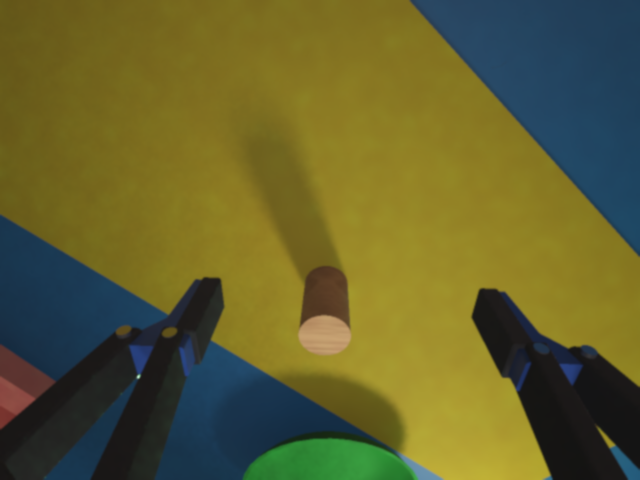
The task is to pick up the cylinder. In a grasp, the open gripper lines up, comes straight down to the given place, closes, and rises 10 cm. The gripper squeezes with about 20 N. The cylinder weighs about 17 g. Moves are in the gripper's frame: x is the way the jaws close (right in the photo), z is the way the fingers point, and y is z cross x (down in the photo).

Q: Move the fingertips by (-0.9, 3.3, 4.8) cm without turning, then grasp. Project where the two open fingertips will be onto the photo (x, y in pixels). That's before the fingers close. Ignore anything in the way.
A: (235, 288) and (417, 295)

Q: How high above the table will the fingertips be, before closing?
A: 2.2 cm

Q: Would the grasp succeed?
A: Yes

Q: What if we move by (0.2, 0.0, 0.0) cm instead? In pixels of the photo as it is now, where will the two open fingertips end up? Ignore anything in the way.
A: (226, 293) and (478, 303)

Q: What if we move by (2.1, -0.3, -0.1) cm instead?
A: (271, 291) and (529, 301)

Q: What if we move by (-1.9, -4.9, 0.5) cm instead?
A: (161, 174) and (448, 183)

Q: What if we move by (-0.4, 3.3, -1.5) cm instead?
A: (211, 376) and (458, 387)

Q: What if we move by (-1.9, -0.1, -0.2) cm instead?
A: (175, 292) and (429, 302)

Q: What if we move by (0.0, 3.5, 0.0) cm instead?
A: (230, 354) and (457, 363)
